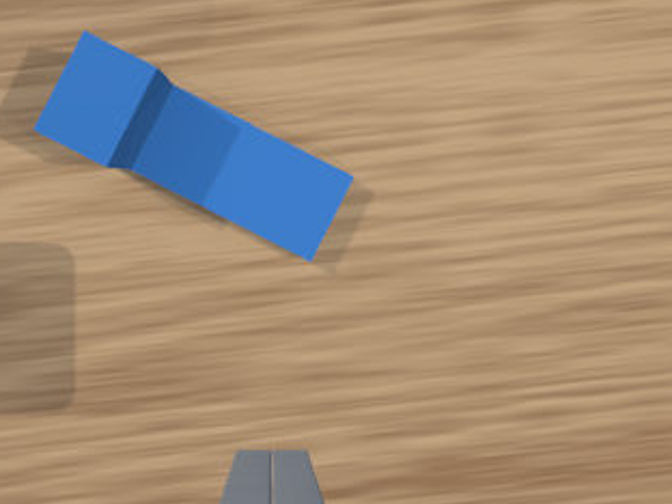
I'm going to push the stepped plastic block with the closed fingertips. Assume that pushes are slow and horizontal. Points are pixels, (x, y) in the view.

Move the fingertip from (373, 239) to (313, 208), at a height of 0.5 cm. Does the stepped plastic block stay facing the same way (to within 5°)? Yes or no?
Yes
